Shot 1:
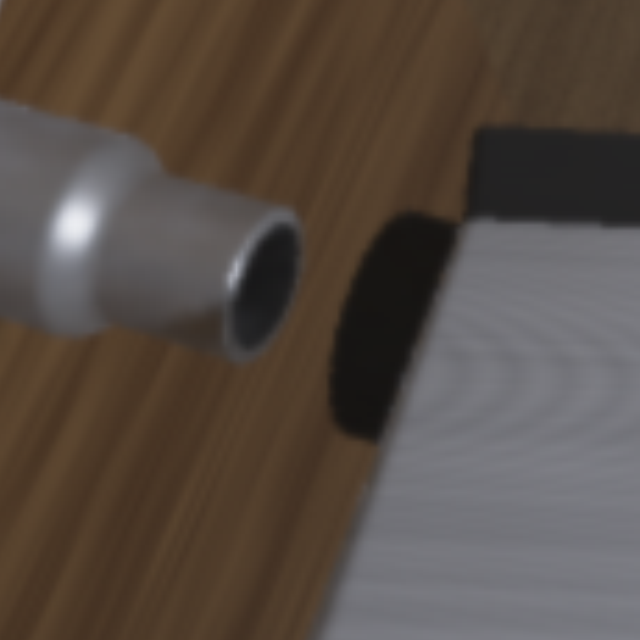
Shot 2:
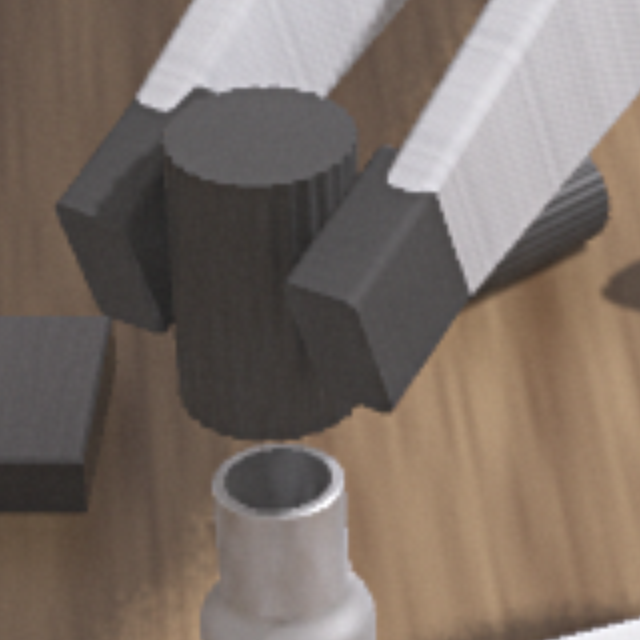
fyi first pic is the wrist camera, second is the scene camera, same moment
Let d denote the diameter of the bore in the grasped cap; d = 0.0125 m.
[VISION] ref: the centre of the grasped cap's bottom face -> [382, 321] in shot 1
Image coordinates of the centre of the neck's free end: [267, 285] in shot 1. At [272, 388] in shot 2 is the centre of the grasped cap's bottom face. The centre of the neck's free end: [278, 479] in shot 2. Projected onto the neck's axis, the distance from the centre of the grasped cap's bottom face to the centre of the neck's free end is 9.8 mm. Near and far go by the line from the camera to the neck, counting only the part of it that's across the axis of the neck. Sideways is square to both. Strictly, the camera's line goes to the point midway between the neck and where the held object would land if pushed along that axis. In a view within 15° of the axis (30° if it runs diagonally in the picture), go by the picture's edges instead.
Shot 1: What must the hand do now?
It's lined up and straight, so slide it straight on.
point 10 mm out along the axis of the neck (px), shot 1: [385, 321]
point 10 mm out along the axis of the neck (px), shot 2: [271, 387]
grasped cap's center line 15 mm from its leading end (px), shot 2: [265, 246]
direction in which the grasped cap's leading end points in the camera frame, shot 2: [0.00, 0.83, 0.56]
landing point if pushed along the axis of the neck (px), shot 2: [278, 478]
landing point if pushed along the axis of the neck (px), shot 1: [266, 286]
